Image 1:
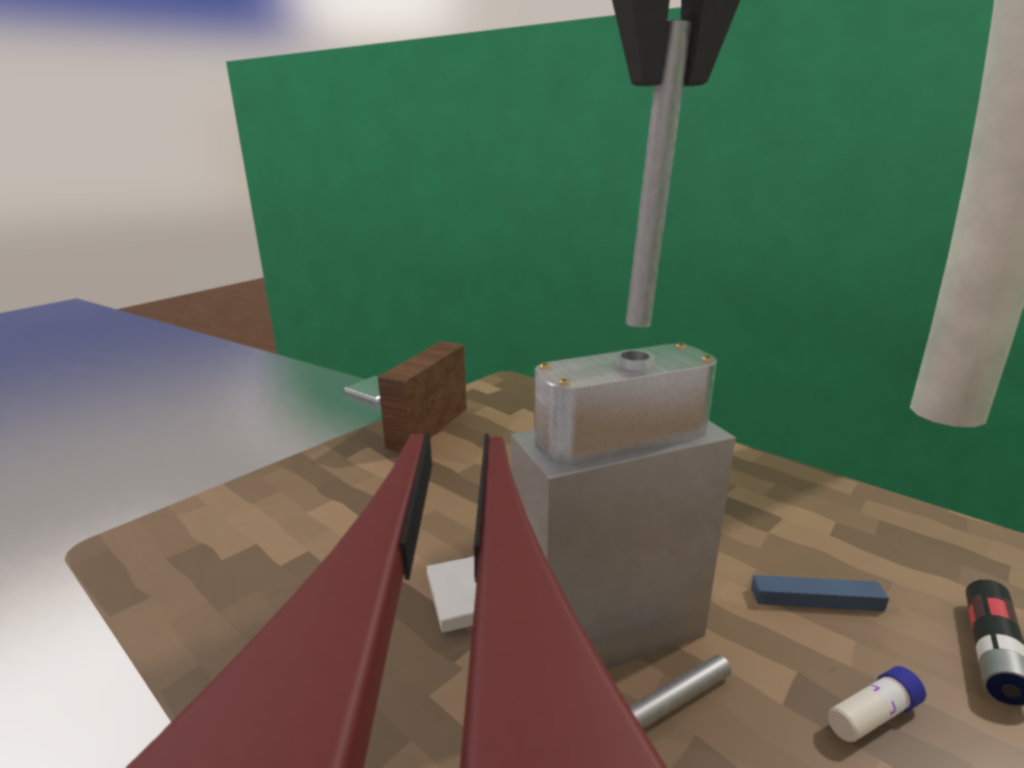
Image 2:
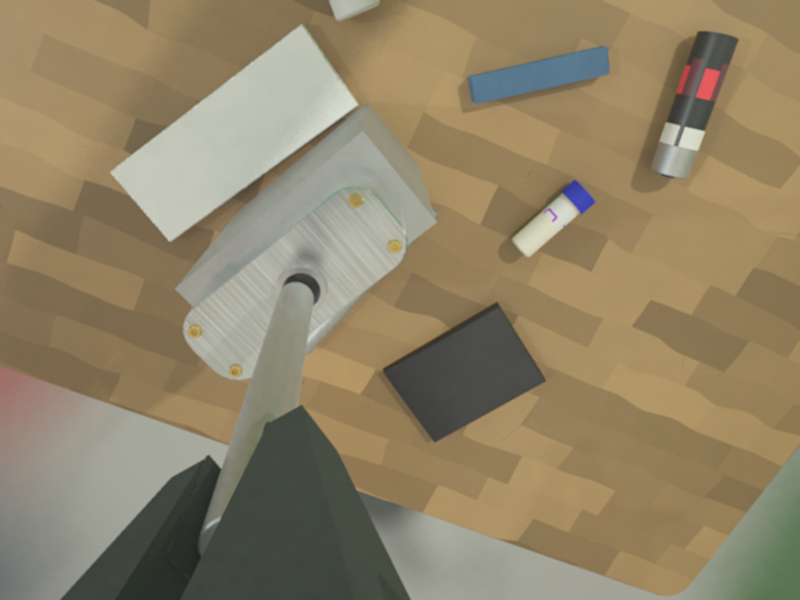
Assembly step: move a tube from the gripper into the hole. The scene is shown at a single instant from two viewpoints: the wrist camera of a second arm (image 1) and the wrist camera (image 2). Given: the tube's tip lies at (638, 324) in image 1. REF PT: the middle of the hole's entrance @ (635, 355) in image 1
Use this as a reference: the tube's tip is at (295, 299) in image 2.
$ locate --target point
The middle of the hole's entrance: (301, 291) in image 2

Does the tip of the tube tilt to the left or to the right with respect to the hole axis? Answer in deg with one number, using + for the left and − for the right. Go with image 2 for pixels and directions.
1

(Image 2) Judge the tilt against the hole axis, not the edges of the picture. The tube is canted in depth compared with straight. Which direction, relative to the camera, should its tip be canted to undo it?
Toward the camera

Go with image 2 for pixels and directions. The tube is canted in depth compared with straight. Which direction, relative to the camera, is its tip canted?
Away from the camera

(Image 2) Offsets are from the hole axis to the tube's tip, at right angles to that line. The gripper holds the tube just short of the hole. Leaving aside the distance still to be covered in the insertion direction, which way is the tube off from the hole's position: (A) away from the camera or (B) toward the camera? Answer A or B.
B

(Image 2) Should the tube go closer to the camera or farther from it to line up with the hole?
Farther
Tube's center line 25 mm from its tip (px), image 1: (646, 260)
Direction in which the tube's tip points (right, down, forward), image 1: [-0.05, 0.93, 0.35]
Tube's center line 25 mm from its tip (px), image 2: (288, 331)
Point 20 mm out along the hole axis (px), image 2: (293, 317)
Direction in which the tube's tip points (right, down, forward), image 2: [-0.08, -0.31, 0.95]
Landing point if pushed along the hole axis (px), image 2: (300, 283)
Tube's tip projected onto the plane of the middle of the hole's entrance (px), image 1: (635, 353)
